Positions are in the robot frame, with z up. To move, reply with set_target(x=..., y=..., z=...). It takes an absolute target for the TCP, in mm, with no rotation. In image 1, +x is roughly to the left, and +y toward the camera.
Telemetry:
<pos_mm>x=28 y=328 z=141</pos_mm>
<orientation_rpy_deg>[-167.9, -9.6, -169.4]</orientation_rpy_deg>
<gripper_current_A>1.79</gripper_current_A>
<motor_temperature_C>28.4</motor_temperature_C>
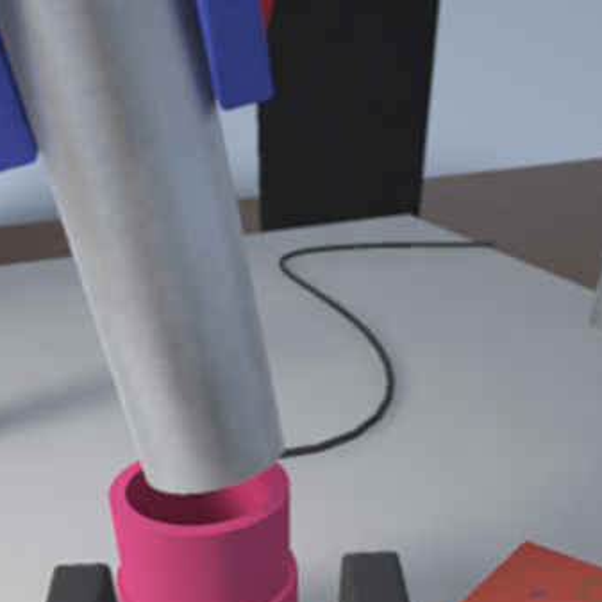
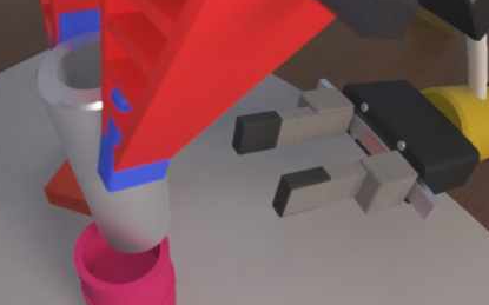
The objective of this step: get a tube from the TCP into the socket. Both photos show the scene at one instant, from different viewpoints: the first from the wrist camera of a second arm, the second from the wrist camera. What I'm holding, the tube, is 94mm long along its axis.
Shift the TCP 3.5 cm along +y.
set_target(x=28, y=363, z=141)
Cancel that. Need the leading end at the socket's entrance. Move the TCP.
set_target(x=34, y=319, z=128)
